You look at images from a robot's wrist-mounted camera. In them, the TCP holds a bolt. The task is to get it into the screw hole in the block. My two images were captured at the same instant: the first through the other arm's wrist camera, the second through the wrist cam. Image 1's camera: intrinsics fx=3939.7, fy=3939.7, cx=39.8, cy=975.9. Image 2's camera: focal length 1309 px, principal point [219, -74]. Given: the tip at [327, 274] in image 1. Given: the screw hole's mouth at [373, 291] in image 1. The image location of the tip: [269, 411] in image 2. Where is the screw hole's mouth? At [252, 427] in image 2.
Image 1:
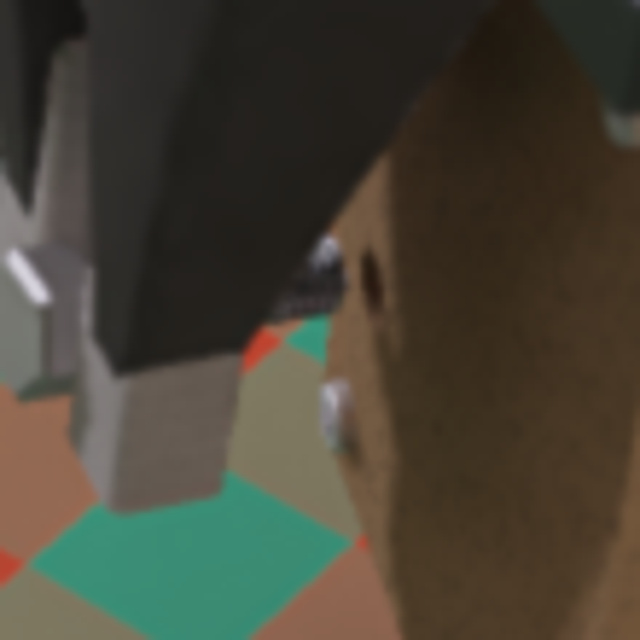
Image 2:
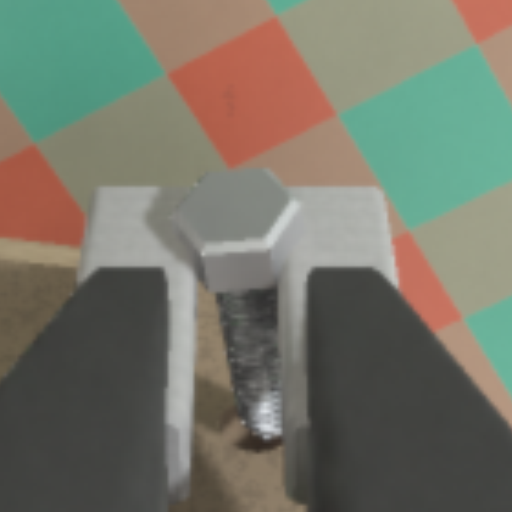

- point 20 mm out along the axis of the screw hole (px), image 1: [47, 340]
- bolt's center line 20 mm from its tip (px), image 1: [38, 323]
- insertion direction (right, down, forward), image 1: [0.98, -0.17, 0.13]
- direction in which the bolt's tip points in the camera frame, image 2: [0.13, 0.84, 0.53]
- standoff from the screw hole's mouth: 0.27 cm
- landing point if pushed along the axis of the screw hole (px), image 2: [264, 439]
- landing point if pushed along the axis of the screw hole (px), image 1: [370, 267]
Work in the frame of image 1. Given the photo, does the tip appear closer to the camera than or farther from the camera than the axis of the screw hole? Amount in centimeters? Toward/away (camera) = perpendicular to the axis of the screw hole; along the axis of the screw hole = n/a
closer, 0.01 cm
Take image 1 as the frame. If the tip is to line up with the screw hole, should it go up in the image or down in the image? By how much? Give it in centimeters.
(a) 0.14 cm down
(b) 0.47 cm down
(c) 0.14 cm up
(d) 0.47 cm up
a
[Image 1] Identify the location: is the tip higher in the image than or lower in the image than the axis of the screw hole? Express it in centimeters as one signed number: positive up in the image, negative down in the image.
0.14
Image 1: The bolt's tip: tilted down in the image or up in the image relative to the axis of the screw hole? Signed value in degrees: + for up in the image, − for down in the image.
1
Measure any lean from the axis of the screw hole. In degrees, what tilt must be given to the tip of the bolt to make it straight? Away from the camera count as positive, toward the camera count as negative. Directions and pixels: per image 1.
-20°
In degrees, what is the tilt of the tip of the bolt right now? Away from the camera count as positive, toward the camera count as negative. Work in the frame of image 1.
+20°
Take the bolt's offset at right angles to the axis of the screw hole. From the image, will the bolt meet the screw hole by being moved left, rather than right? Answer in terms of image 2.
Yes
